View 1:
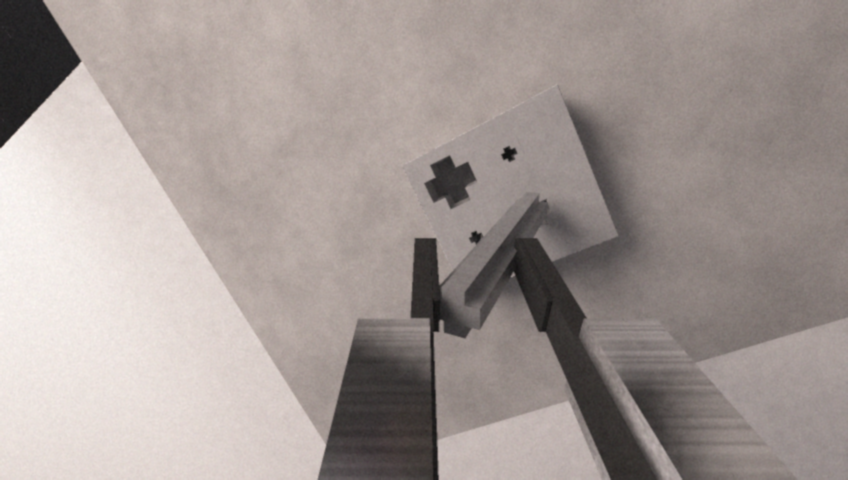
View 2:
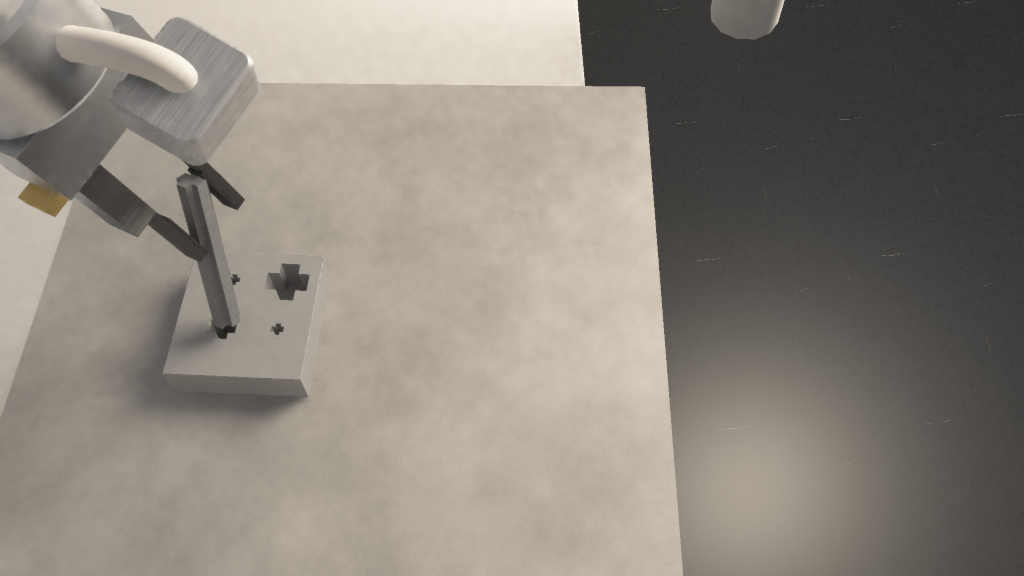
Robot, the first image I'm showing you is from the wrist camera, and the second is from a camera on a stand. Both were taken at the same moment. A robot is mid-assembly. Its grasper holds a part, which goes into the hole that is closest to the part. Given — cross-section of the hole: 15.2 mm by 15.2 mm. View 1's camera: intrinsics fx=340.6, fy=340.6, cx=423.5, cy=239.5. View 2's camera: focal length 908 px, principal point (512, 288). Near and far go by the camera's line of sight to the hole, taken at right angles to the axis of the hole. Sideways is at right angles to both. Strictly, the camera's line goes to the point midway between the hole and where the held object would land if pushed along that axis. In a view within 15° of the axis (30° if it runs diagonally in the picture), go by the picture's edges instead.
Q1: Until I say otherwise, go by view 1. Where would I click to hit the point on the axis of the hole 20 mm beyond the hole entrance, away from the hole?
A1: (540, 220)
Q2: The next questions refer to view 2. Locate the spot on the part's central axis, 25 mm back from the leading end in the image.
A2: (218, 286)
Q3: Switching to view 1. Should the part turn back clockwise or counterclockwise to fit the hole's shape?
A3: counterclockwise
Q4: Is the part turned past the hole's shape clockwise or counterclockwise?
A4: clockwise
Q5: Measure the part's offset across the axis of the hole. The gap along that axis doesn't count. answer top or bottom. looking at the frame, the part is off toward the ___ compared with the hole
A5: top
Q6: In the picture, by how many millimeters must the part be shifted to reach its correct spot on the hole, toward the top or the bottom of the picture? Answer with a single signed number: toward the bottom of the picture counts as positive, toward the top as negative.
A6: +4.0 mm
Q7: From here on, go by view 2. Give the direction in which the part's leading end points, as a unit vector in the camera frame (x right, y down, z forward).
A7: [0.00, 0.78, 0.62]
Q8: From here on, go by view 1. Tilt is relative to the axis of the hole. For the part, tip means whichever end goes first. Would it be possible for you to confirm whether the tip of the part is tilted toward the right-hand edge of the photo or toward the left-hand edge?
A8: It is tilted toward the right-hand edge.
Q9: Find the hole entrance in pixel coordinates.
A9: (534, 212)
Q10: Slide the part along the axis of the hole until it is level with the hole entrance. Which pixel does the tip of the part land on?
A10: (530, 204)
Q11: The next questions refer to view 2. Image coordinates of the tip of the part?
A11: (227, 319)
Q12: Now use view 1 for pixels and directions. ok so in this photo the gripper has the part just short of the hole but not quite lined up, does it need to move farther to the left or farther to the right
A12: farther to the right
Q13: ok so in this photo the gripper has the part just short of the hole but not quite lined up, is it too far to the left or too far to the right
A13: too far to the left
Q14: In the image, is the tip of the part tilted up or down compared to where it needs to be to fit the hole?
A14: up
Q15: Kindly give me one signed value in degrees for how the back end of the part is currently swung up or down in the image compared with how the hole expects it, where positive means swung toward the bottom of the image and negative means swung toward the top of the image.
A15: +9°
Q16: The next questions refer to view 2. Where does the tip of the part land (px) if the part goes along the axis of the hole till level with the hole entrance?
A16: (230, 326)
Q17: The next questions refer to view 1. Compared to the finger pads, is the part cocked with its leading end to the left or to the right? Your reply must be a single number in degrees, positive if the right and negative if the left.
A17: +28
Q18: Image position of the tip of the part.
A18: (531, 207)
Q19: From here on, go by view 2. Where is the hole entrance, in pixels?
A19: (222, 326)
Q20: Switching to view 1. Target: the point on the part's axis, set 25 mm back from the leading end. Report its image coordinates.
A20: (519, 224)
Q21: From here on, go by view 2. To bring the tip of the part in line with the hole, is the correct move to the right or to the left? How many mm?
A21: 4.2 mm left
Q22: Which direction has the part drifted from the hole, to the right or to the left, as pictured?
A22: It has drifted to the right.
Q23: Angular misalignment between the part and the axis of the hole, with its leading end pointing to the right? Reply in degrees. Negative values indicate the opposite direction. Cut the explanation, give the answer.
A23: -11
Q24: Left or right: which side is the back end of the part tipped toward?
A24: Right
